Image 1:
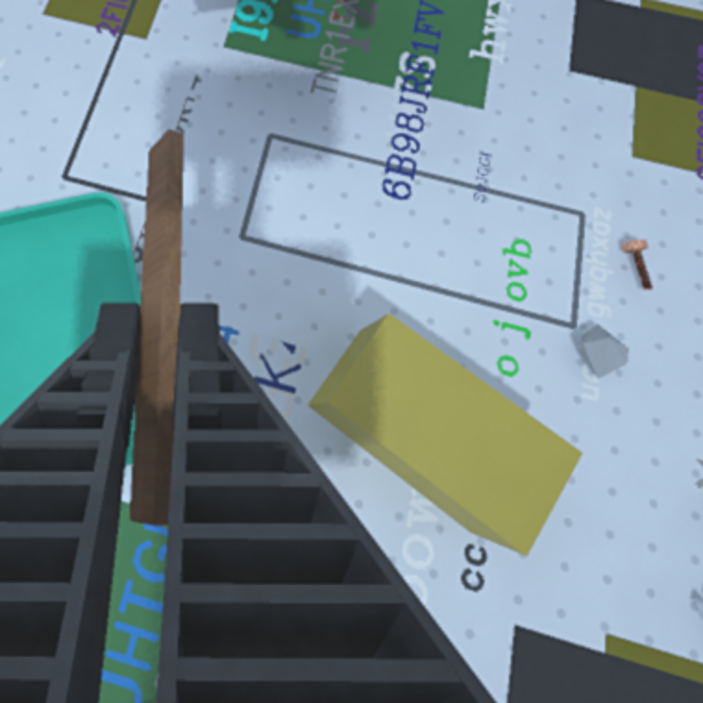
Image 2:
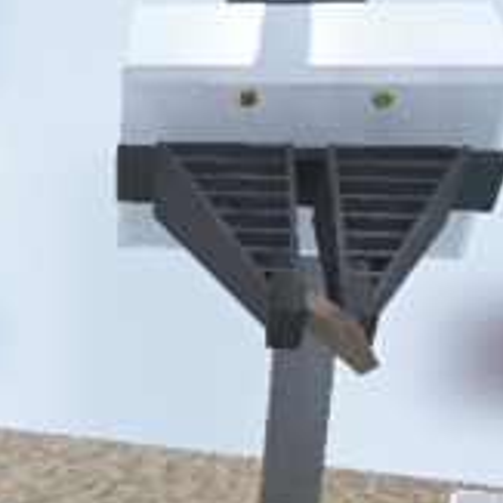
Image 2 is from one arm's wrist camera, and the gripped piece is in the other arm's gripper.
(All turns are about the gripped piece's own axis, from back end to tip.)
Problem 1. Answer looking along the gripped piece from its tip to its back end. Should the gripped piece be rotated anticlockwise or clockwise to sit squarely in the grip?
Clockwise
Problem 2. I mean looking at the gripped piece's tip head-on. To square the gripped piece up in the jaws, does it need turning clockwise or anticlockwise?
Clockwise
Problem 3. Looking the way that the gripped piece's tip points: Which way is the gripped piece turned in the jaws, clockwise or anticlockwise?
Clockwise
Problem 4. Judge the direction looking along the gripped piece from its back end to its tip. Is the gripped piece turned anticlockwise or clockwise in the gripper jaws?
Clockwise
